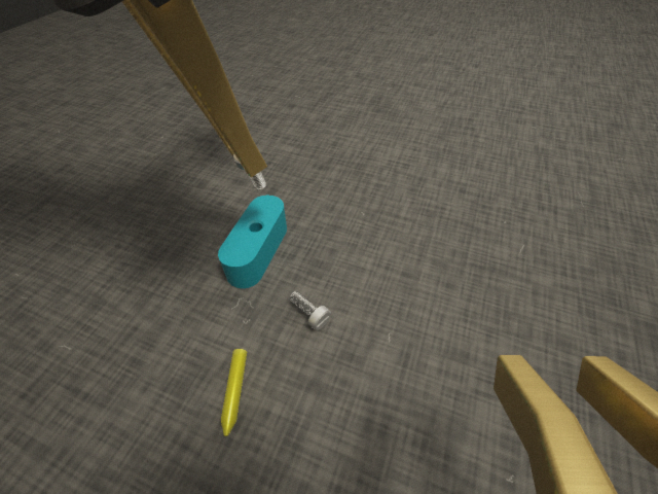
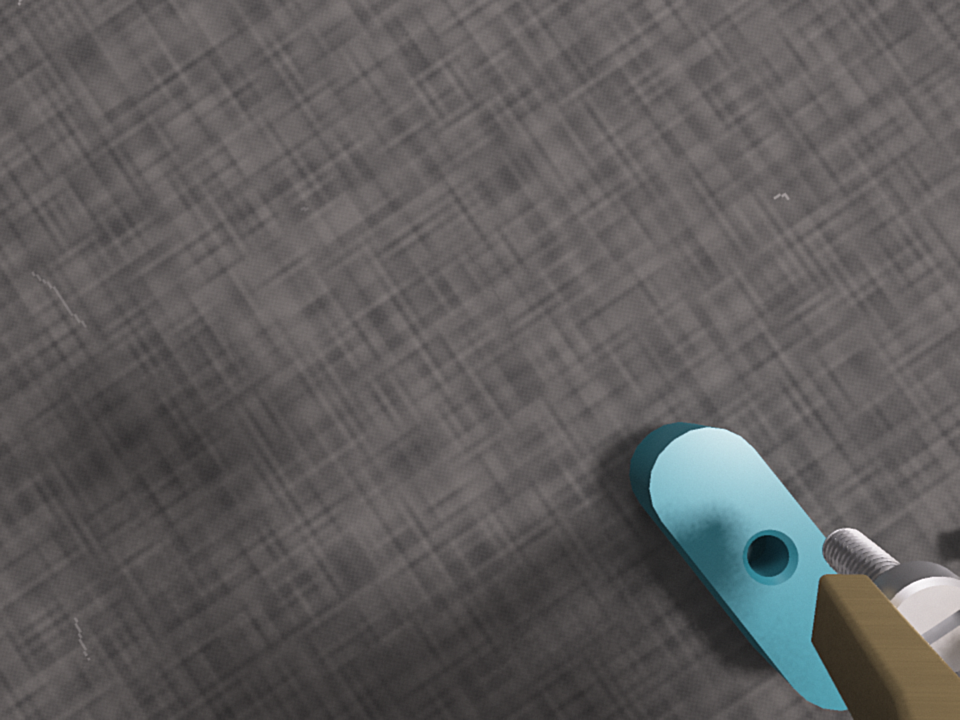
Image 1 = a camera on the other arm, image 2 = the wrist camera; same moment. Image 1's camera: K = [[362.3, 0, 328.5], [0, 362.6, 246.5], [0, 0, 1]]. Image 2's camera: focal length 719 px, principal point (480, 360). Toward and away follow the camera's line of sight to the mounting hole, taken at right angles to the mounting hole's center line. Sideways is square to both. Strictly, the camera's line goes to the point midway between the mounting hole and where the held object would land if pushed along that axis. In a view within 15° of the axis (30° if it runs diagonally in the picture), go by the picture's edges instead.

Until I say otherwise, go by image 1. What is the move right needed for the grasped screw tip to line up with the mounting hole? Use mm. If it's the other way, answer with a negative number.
-9.0
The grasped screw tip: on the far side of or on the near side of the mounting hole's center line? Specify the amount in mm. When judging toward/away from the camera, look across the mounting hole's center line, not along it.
far side, 2.4 mm
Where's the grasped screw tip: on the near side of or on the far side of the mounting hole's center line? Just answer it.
far side
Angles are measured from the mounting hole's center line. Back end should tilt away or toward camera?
away
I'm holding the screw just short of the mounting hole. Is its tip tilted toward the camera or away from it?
Away from the camera.
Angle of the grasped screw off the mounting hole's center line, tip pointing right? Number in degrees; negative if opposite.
+10.6
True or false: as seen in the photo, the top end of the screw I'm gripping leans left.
True
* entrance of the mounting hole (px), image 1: (255, 225)
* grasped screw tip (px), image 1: (260, 185)
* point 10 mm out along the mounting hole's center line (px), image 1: (252, 215)
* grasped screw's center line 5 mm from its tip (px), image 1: (257, 180)
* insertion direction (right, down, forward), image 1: [0.01, 0.65, 0.76]
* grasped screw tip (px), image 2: (843, 548)
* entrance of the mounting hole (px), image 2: (770, 557)
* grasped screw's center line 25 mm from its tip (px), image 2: (928, 622)
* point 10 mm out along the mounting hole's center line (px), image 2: (788, 569)
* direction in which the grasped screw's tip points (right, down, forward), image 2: [0.02, -0.16, 0.99]
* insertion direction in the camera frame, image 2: [0.02, 0.04, 1.00]
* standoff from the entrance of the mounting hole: 32.5 mm
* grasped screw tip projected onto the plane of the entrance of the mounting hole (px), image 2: (772, 515)
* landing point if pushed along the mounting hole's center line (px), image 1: (267, 221)
